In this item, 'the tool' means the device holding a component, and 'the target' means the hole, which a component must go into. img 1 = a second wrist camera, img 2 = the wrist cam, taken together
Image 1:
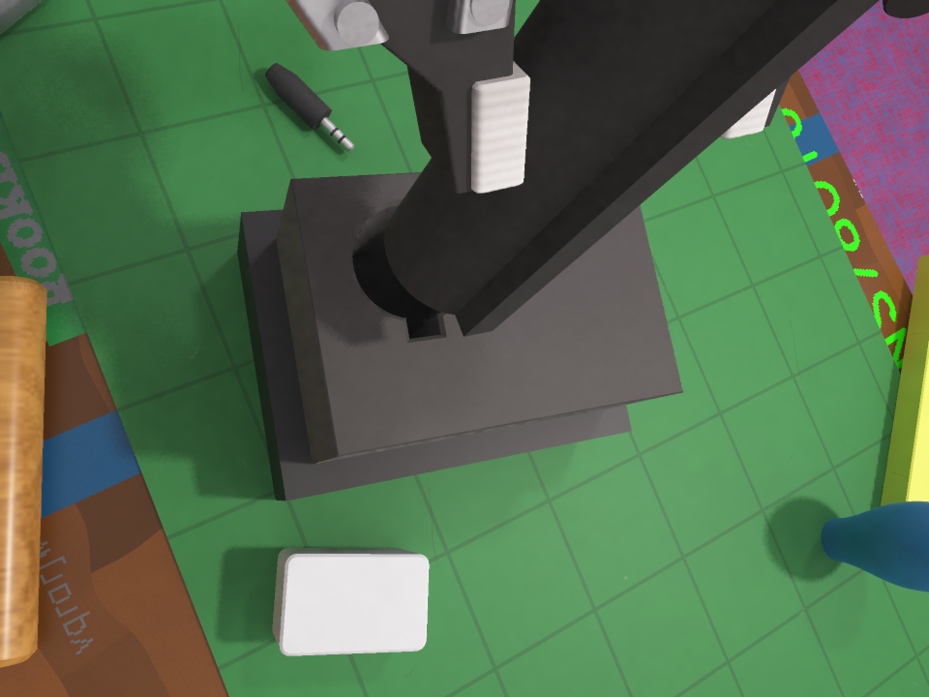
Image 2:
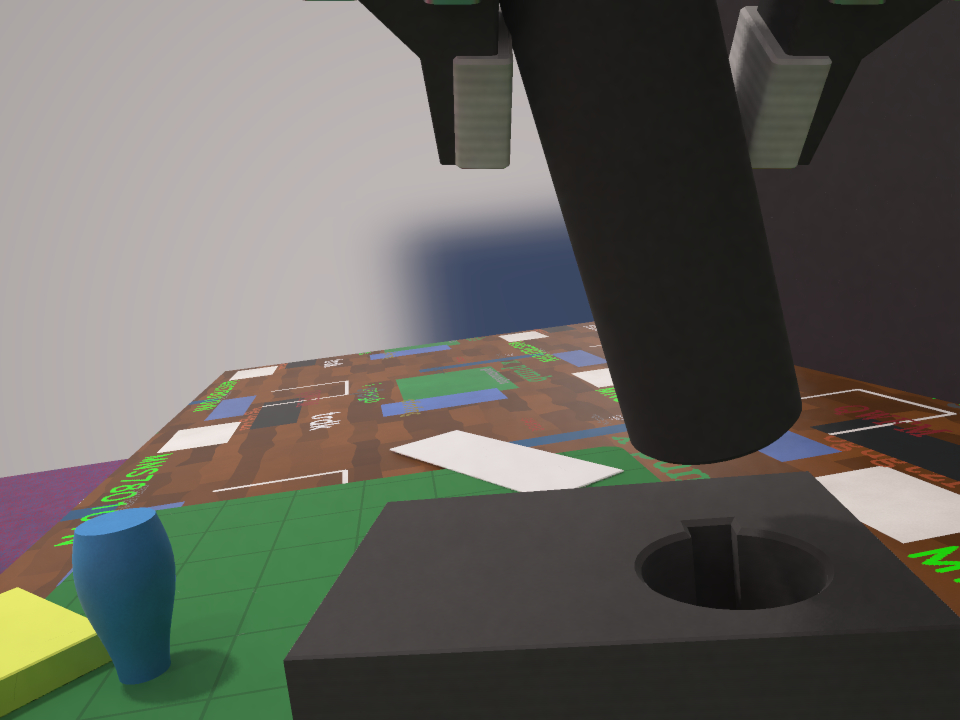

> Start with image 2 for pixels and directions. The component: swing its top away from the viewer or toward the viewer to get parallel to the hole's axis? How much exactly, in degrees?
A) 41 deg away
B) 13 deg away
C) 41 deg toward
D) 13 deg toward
B
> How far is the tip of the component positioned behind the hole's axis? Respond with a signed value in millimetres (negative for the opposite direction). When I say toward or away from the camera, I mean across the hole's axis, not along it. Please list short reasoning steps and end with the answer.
Image 2: bottom at x=713, y=423, hole at x=730, y=563
Image 1: bottom at x=444, y=257, hole at x=412, y=259
Let g be the gap along the axis, d the offset away from image 2's camera, and s the offset to the right in image 2
s ≈ -1.1 mm
In image 2 it looks 21.9 mm out along the axis: 0.91 g + 0.42 d = 21.9
In image 1 it looks 4.6 mm out along the axis: 0.39 g - 0.72 d - 0.57 s = 4.6
Solving: g = 21.3 mm, d = 6.0 mm
So: 6.0
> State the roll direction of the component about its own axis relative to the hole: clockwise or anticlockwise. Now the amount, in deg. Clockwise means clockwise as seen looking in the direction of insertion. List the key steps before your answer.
Across its bottom, its midline runs from x=640, y=446 to x=787, y=399
Matched to the hole, that would run from x=638, y=443 to x=790, y=403
So it's rolled about 6° anticlockwise
So: 6 deg anticlockwise
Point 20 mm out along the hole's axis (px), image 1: x=436, y=231
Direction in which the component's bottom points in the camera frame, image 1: [-0.45, 0.39, 0.80]
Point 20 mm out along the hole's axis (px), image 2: x=722, y=441
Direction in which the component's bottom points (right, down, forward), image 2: [0.32, 0.90, 0.31]
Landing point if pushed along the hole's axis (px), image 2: x=722, y=547
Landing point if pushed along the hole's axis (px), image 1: x=417, y=285
